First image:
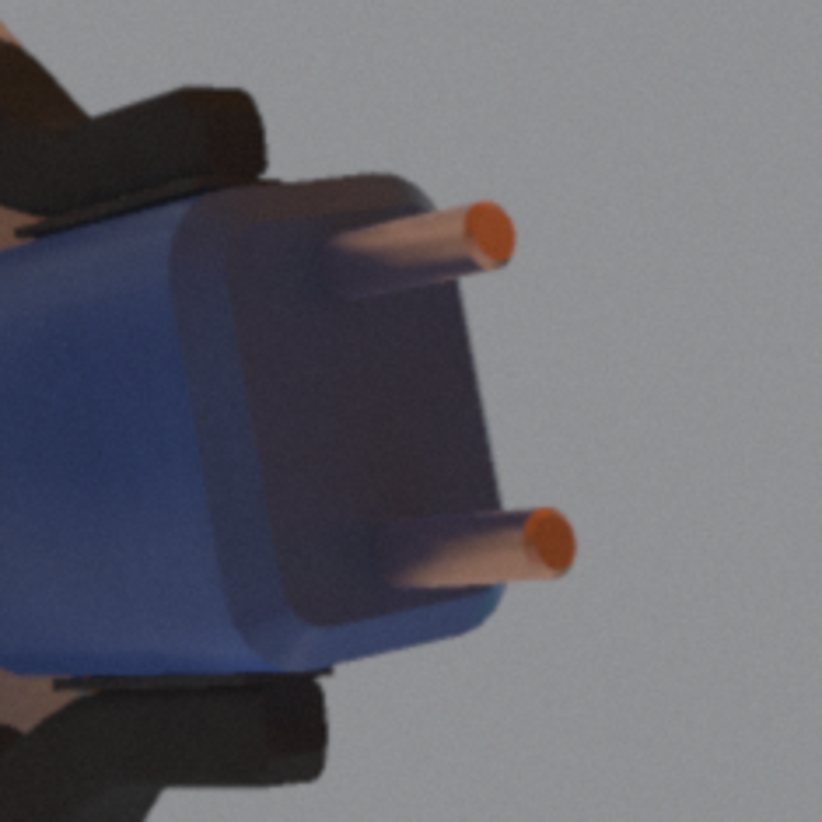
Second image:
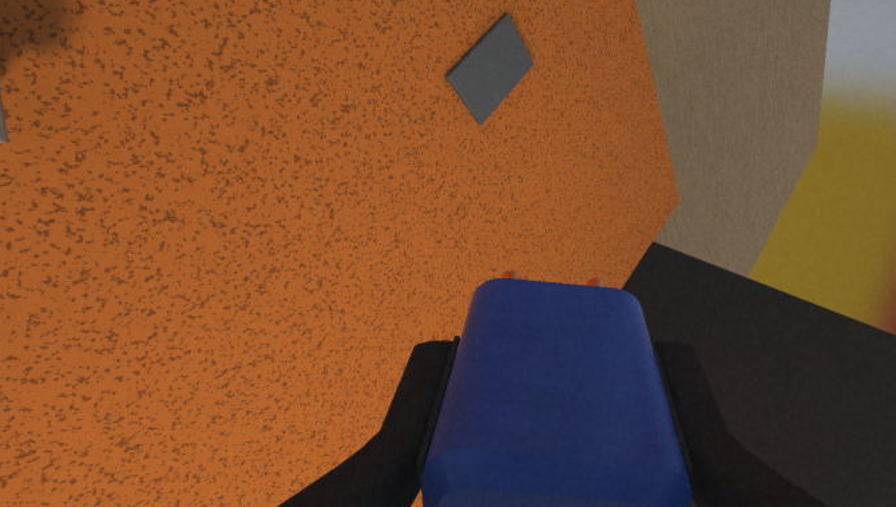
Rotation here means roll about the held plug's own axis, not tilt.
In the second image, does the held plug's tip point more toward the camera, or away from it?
away

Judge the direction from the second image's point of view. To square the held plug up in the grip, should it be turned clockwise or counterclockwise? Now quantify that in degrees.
6° counterclockwise

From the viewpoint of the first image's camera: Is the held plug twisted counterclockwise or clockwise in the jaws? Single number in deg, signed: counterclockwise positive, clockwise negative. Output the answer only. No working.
+6
